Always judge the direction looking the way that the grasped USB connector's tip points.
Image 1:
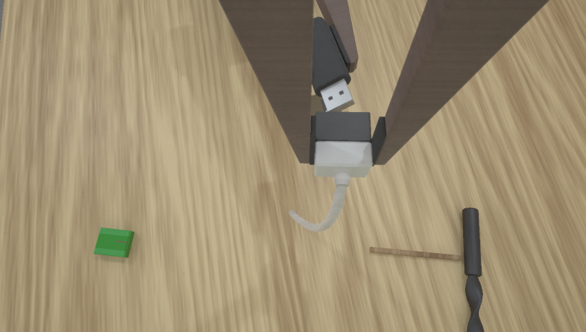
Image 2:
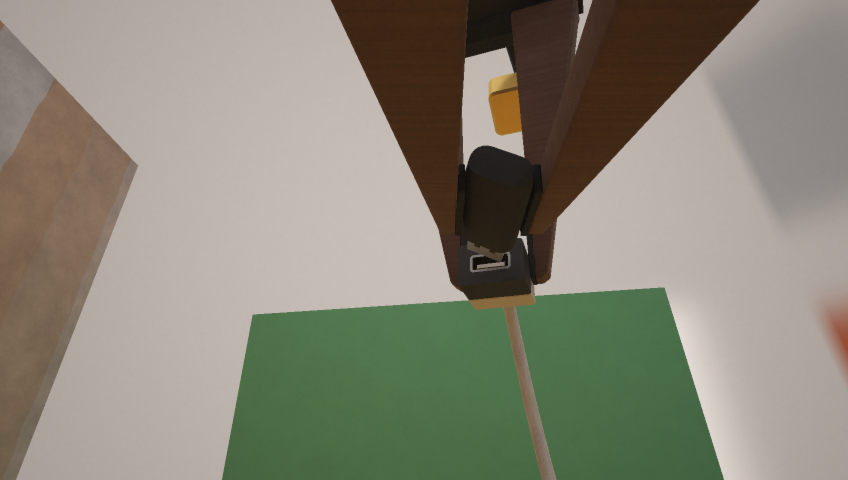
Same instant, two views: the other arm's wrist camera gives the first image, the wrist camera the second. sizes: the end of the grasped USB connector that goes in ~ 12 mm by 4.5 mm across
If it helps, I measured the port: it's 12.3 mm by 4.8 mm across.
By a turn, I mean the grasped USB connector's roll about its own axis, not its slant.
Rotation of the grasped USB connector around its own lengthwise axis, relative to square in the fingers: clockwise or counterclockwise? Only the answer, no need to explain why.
clockwise
